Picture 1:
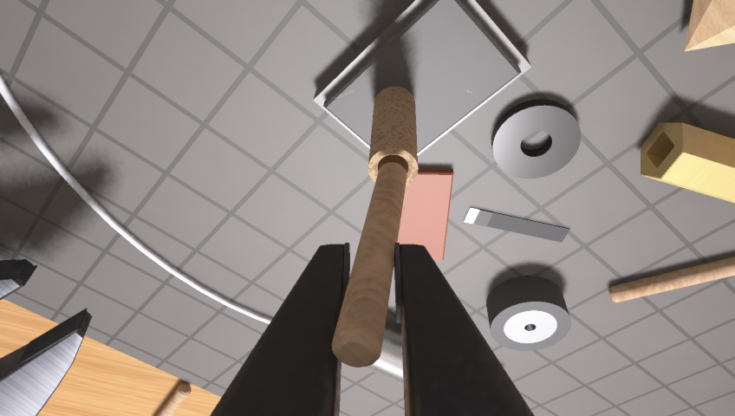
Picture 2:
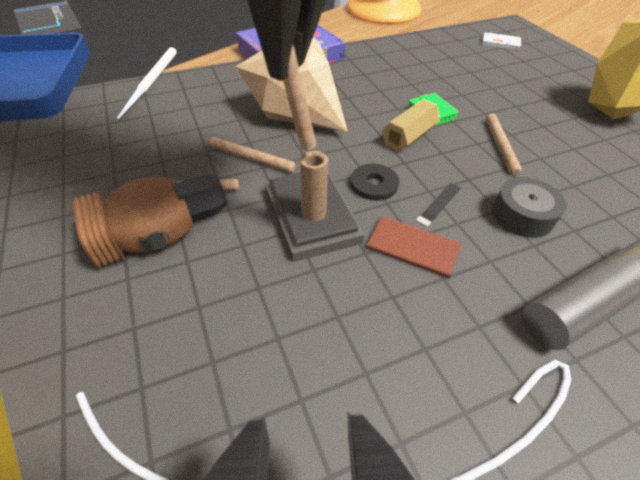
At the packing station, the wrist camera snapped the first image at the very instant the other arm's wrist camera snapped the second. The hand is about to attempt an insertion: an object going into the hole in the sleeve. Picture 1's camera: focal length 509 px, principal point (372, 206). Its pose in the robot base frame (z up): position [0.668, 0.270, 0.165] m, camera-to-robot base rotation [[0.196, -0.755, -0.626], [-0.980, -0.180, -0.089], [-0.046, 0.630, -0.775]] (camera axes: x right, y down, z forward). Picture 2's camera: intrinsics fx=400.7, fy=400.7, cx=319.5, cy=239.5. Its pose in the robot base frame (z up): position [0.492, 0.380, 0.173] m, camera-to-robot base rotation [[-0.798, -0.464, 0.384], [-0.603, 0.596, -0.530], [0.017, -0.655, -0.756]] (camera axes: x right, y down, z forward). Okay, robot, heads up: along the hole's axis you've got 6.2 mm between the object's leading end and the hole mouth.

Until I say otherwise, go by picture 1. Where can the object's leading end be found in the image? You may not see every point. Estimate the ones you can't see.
(392, 173)

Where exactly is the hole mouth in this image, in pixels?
(393, 169)

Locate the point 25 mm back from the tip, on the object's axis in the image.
(383, 220)

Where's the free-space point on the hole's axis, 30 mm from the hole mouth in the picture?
(391, 244)

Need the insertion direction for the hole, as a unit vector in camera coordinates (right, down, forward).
[0.05, -0.63, 0.78]

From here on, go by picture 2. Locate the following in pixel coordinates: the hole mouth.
(314, 159)

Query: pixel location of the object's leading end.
(308, 147)

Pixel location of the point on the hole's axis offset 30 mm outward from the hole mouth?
(314, 104)

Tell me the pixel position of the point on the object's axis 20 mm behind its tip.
(299, 110)

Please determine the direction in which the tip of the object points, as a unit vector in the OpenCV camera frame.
[0.19, 0.65, 0.73]

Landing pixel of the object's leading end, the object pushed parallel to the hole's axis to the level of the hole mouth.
(309, 157)

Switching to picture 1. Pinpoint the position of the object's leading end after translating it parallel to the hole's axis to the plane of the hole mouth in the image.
(393, 160)

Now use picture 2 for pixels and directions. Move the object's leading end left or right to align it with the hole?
right

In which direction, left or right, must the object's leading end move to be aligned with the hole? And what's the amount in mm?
right, 2.6 mm

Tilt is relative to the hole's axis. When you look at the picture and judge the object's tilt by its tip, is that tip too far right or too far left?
The tip is too far right.

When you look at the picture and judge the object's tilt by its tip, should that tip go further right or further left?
The tip should go further left.

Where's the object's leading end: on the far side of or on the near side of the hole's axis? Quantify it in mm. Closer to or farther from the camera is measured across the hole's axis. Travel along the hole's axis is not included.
far side, 1.2 mm

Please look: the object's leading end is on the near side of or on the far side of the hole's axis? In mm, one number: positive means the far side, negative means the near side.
1.2

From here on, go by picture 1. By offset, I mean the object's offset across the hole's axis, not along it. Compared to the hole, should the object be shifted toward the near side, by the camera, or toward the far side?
Toward the far side, 2.9 mm.
